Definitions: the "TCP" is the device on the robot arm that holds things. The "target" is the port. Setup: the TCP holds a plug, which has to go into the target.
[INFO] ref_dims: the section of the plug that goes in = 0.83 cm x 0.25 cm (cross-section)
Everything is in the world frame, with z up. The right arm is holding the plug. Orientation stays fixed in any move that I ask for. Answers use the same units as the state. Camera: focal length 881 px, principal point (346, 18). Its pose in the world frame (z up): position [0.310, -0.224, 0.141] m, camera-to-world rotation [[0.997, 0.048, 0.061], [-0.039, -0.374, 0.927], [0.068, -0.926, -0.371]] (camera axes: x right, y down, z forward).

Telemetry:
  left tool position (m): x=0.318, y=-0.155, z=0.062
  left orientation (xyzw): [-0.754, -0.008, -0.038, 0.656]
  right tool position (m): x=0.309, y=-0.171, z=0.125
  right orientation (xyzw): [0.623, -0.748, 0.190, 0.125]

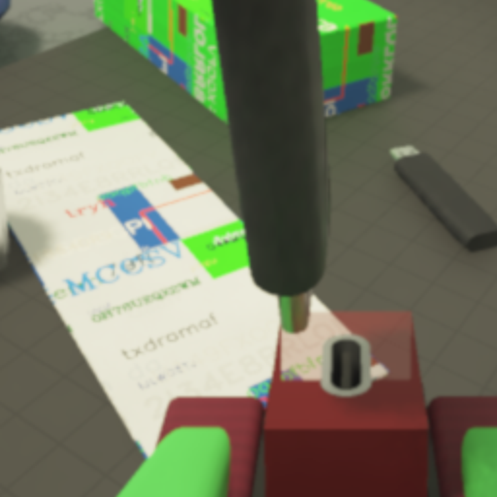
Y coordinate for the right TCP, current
-0.171

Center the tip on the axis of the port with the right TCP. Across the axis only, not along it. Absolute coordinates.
x=0.313, y=-0.166, z=0.124

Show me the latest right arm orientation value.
[0.623, -0.748, 0.190, 0.125]
